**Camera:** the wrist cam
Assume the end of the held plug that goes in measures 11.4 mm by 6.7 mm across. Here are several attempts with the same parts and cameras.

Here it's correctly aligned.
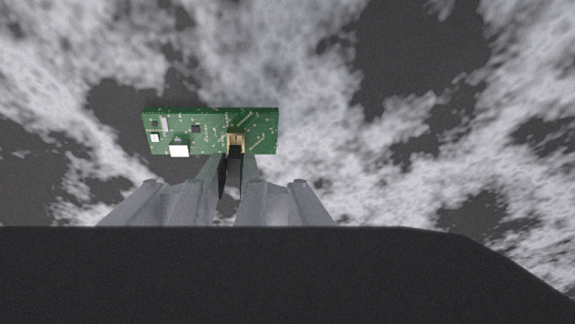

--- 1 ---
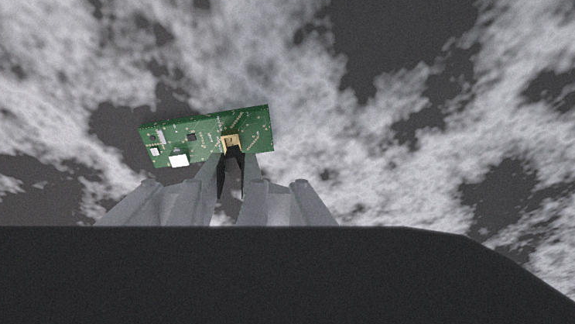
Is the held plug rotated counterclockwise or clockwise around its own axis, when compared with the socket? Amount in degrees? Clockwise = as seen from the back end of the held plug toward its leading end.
Counterclockwise, 9 degrees
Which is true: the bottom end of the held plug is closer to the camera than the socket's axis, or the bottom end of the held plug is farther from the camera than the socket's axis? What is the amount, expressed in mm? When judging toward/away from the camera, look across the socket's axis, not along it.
Closer, 2.0 mm
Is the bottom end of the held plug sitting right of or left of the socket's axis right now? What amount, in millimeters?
Right, 3.0 mm
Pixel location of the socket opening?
x=231, y=146
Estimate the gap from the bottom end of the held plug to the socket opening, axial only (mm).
10.9 mm

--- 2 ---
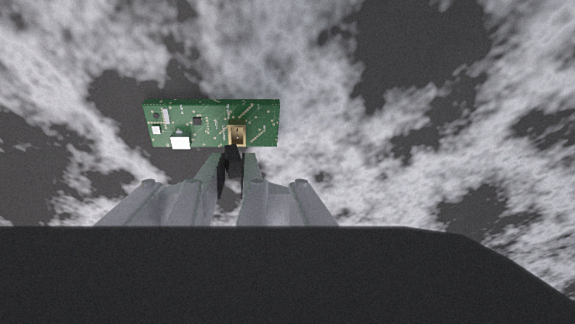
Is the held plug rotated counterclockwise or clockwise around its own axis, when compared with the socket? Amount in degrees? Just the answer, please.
Clockwise, 2 degrees
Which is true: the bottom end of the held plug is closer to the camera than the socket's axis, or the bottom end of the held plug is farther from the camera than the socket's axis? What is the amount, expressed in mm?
Farther, 2.1 mm
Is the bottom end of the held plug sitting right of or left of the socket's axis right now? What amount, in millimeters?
Left, 3.4 mm
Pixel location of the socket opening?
x=237, y=136
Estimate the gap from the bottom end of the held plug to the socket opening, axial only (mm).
13.4 mm

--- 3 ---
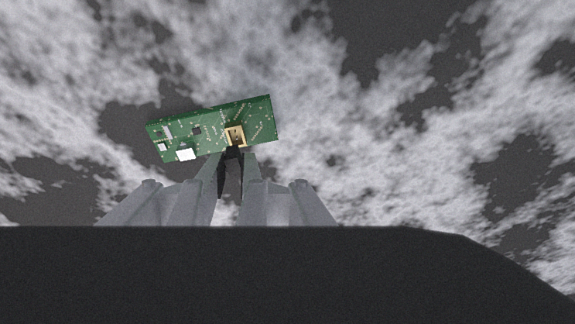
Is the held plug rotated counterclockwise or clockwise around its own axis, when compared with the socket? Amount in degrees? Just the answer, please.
0 degrees
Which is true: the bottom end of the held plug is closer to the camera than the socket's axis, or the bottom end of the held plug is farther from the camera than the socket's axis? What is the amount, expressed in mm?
Farther, 0.1 mm
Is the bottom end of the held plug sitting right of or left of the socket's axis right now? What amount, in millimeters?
Left, 0.1 mm
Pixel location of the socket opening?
x=235, y=137
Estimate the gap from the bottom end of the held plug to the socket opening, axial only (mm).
16.4 mm

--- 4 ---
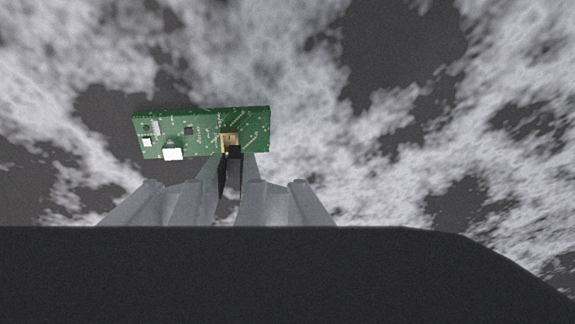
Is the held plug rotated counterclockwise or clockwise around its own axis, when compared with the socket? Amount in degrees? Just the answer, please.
Clockwise, 1 degree
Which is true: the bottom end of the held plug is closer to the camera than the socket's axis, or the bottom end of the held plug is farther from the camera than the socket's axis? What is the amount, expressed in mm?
Closer, 0.1 mm
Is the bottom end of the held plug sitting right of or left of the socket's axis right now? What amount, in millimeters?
Right, 3.0 mm
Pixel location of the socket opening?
x=229, y=144
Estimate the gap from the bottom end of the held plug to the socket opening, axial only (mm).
9.9 mm

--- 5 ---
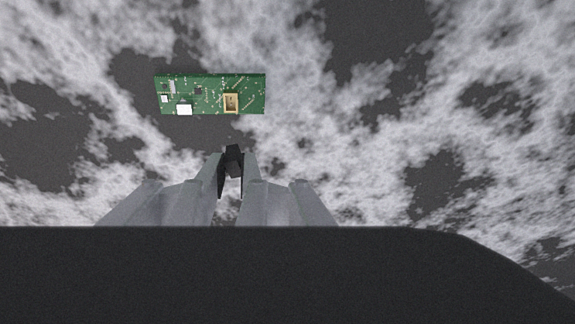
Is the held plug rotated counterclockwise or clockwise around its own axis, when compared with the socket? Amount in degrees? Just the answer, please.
Counterclockwise, 16 degrees
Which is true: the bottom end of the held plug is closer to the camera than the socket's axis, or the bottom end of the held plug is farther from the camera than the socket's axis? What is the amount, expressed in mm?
Farther, 1.3 mm
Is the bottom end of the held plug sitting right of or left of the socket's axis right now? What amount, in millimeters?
Right, 5.4 mm
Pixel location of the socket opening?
x=230, y=103
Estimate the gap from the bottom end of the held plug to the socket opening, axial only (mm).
58.5 mm

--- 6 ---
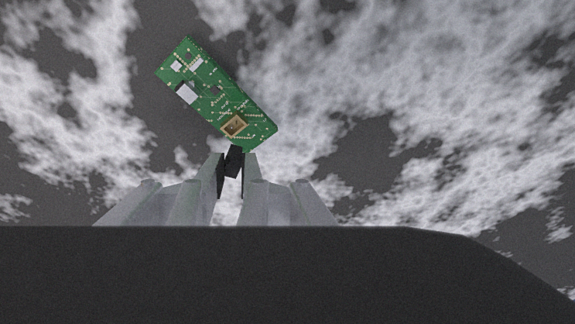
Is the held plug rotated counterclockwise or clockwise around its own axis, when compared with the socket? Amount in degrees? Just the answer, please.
Counterclockwise, 27 degrees
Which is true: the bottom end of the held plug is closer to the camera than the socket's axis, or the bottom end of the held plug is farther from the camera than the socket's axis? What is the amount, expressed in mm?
Farther, 1.3 mm
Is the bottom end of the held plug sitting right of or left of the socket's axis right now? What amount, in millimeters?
Right, 1.0 mm
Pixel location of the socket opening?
x=233, y=127
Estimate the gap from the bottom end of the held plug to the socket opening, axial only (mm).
26.4 mm

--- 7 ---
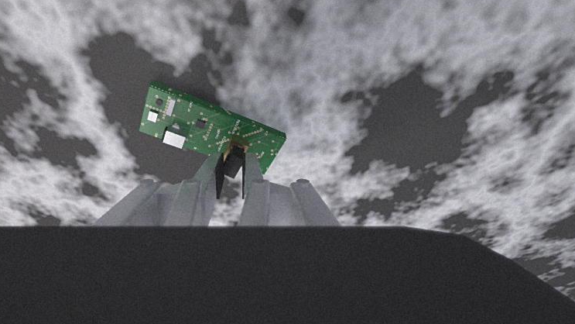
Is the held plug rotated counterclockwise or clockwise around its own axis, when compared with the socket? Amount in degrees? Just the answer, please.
Clockwise, 3 degrees
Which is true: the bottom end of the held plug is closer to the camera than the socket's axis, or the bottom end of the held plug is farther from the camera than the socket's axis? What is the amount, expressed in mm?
Farther, 0.1 mm
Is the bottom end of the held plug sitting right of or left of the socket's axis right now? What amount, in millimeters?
Left, 0.2 mm
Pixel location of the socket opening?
x=235, y=153
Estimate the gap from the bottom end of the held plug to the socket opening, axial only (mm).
1.1 mm
